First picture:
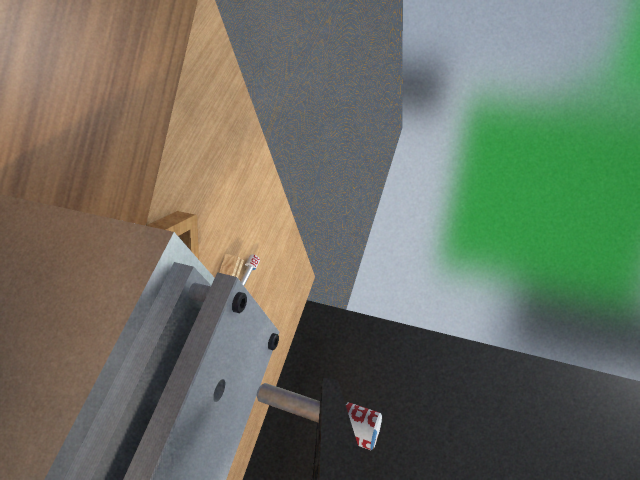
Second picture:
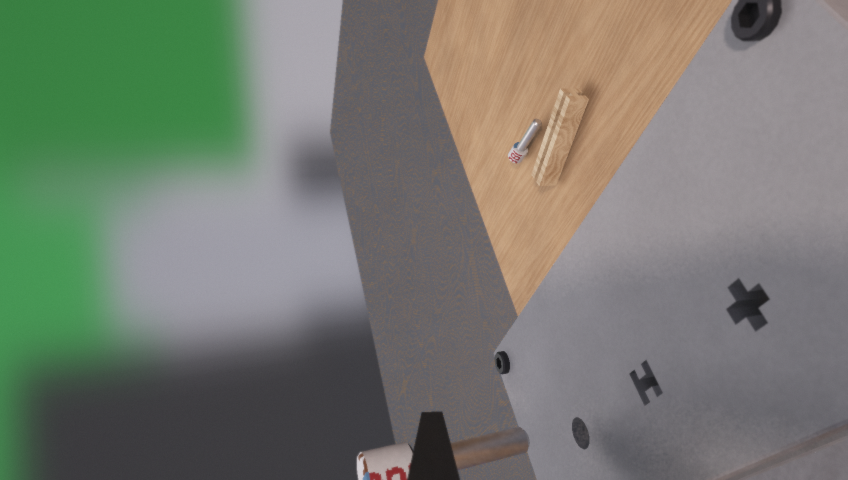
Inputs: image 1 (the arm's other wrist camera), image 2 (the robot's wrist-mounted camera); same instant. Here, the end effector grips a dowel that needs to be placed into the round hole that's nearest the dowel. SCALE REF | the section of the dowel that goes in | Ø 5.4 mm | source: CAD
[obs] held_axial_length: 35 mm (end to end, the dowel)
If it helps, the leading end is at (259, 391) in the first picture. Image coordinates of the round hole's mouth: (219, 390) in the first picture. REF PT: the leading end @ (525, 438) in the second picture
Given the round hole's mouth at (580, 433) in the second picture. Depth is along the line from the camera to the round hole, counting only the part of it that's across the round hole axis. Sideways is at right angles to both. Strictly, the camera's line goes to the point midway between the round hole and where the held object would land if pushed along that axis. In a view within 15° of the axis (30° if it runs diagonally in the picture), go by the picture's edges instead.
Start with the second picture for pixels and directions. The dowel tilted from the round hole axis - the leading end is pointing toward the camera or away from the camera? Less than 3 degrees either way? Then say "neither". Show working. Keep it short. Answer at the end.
Leading end at (525, 438)
30 mm back along its center line: (389, 472)
If it were straight, that would be at (387, 468)
The difference has a component of 1.0 px toward the camera
At about 0.99 px/mm, that's 1.0 / 0.99 = 1.0 mm
Its rear end leans asin(1.0 / 30) = 2° that way, so its leading end points away from the camera
Final answer: neither
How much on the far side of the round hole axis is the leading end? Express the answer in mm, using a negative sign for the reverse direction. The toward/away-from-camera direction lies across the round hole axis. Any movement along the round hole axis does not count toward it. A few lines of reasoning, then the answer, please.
The second picture: leading end at (525, 438), round hole at (580, 433)
The first picture: leading end at (259, 391), round hole at (219, 390)
Let g be the gap along the axis, d the offset away from the second picture's camera, and s the offset downward in the second picture
s ≈ -1.2 mm
In the second picture it looks 11.4 mm out along the axis: 0.87 g + 0.49 d = 11.4
In the first picture it looks -3.2 mm across the axis (down is positive): -0.96 d - 0.28 s = -3.2
Solving: g = 11.0 mm, d = 3.7 mm
Final answer: +3.7
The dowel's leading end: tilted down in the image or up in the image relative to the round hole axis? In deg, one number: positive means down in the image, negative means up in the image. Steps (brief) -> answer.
Leading end at (525, 438)
30 mm back along its center line: (389, 472)
If it were straight, that would be at (387, 468)
The difference has a component of 3.8 px down in the image
At about 5.52 px/mm, that's 3.8 / 5.52 = 0.7 mm
Its rear end leans asin(0.7 / 30) = 1° that way, so its leading end points up in the image
Final answer: -1
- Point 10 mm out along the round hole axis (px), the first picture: (250, 400)
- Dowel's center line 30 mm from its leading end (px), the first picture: (358, 425)
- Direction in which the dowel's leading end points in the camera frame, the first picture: [-0.93, -0.20, 0.32]
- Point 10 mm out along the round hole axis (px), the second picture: (538, 442)
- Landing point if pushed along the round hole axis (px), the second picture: (570, 429)
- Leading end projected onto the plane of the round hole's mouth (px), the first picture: (226, 380)
